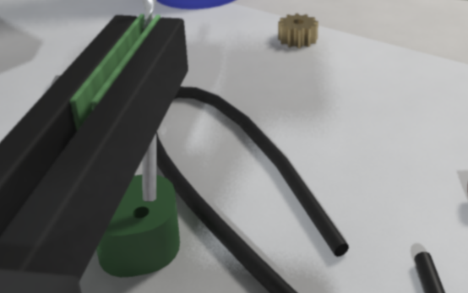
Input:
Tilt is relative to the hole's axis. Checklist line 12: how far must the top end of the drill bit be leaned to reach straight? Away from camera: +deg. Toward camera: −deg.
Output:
-19°
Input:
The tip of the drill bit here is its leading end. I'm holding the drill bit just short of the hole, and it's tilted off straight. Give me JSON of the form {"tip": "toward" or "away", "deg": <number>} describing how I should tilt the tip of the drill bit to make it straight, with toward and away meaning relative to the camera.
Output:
{"tip": "away", "deg": 19}
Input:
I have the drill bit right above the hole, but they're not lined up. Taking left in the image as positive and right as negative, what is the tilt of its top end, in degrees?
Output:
-8°
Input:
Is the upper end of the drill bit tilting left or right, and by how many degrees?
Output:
Right, 8 degrees
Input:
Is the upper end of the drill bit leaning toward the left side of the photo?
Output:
No
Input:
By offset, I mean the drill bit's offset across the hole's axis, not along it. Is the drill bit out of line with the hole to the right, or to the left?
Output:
right
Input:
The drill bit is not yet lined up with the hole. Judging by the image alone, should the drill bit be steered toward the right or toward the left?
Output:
Toward the left
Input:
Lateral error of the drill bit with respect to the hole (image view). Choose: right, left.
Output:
Right
